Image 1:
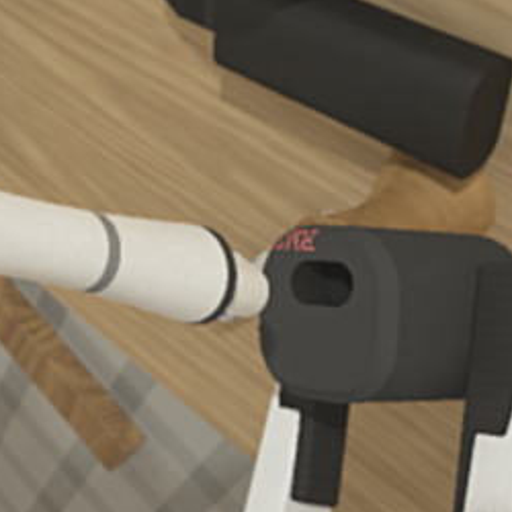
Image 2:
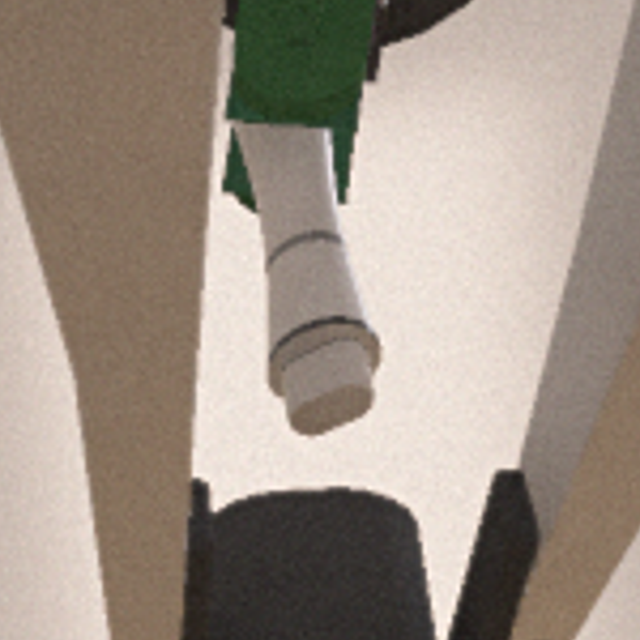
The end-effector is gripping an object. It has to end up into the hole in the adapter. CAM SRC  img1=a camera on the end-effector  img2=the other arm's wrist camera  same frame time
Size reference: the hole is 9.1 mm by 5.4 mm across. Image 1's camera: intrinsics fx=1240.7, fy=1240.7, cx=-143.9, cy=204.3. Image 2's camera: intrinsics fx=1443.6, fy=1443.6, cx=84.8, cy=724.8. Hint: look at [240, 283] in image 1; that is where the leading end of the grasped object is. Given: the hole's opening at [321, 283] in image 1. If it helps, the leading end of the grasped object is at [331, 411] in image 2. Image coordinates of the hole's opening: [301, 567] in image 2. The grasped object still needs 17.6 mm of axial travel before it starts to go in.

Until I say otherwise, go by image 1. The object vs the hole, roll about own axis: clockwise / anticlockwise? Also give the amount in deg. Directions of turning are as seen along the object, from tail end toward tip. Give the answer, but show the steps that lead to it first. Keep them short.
Across its tip, its midline runs from [229, 302] to [251, 264]
Matched to the hole, that would run from [237, 306] to [243, 261]
So it's rolled about 29° clockwise
Answer: clockwise, 29°

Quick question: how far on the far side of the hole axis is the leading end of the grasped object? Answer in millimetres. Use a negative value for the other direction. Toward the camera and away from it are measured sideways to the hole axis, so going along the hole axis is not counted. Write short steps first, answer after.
Image 1: tip at [240, 283], hole at [321, 283]
Image 2: tip at [331, 411], hole at [301, 567]
Let g be the gap along the axis, d the offset away from image 1's camera, and s the offset downward in image 1
s ≈ 0.4 mm
In image 1 it looks 8.1 mm out along the axis: 0.65 g + 0.76 d = 8.1
In image 2 it looks 4.5 mm across the axis (right is positive): -0.99 d + 0.16 s = 4.5
Solving: g = 17.7 mm, d = -4.5 mm
Answer: -4.5

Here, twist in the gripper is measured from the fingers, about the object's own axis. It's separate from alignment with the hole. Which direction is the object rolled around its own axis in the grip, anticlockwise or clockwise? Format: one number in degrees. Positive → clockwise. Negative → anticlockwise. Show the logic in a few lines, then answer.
Across its tip, its midline runs from [229, 302] to [251, 264]
Square in the fingers, that would run from [237, 306] to [243, 261]
So it's rolled about 29° clockwise
Answer: +29

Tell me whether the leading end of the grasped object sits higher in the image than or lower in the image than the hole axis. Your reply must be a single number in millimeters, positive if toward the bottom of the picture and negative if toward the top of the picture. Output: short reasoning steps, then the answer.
Tip at [240, 283], hole at [321, 283]
Gap along the axis ≈ 17.6 mm
Pushed straight in, it lands at [353, 288]
Its miss has a component of 3.6 px toward the bottom of the picture
Scale that way ≈ 8.67 px/mm
Offset = 3.6 / 8.67 = 0.4 mm
Answer: +0.4

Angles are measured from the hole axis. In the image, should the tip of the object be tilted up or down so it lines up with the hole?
up
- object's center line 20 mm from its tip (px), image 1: [96, 253]
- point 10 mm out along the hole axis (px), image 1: [259, 280]
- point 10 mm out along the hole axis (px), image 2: [291, 479]
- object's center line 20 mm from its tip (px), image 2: [309, 276]
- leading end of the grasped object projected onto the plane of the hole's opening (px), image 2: [351, 563]
